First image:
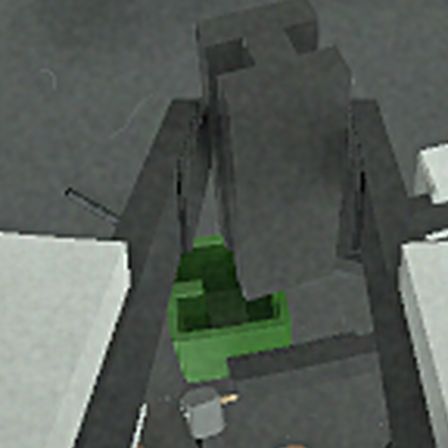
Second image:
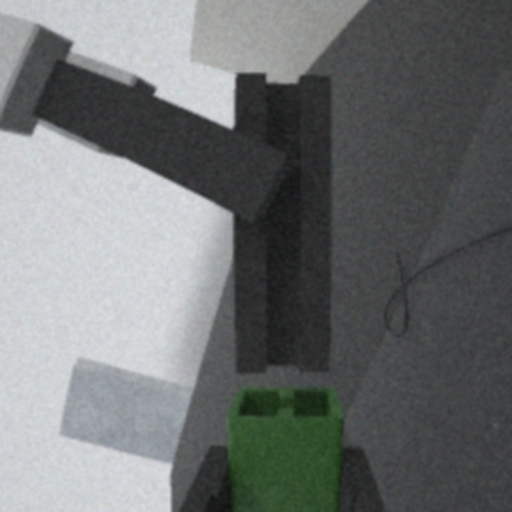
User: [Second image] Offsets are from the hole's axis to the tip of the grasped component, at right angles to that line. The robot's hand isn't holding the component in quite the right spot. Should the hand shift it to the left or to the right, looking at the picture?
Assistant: It should shift it to the right.
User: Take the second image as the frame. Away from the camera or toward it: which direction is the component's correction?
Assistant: Away from the camera.
